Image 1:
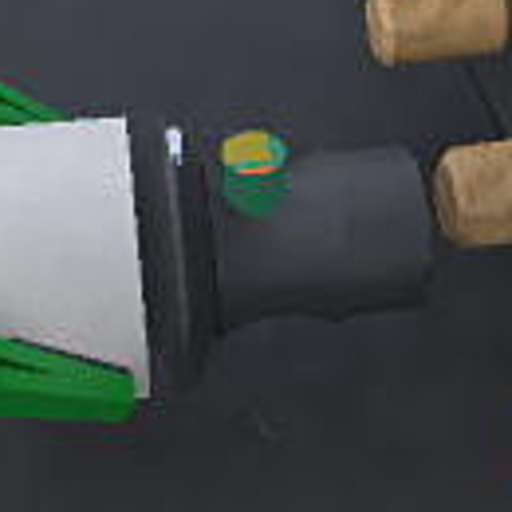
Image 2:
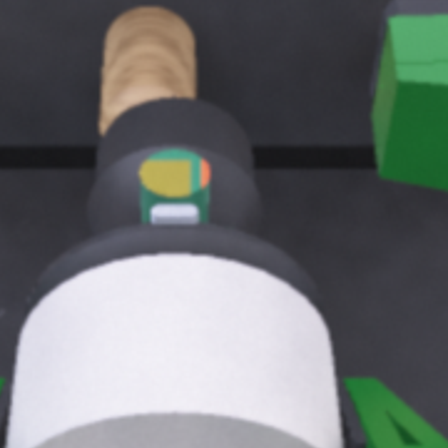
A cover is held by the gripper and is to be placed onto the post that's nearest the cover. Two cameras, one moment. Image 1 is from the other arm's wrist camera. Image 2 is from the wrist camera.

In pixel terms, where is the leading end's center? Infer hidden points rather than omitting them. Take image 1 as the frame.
(411, 226)
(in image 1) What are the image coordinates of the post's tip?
(445, 200)
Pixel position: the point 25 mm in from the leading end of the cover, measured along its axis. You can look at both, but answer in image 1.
(256, 245)
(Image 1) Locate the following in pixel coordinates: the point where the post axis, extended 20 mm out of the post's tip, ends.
(326, 216)
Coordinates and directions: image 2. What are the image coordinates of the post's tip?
(147, 134)
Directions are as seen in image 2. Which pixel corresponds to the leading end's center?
(174, 161)
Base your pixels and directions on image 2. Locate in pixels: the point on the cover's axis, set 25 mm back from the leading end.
(174, 269)
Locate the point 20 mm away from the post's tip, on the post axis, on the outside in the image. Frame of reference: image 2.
(145, 214)
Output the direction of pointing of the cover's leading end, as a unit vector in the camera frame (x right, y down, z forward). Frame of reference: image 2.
[0.00, -0.83, 0.56]
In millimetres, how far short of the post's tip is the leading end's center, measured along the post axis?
7 mm
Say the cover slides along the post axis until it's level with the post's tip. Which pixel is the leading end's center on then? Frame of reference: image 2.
(174, 134)
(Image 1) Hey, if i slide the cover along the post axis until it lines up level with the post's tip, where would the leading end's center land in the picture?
(453, 220)
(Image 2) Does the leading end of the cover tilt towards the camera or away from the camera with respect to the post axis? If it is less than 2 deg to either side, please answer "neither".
neither
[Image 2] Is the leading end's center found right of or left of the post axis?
Right
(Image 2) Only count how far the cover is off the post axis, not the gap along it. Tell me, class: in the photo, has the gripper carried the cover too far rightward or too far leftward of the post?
It has carried it too far rightward.
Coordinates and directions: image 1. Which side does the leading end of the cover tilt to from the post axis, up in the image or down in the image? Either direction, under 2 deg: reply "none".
none
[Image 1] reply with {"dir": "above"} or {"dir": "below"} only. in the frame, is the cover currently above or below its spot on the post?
{"dir": "below"}
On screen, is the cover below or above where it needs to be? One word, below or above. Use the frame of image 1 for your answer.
below
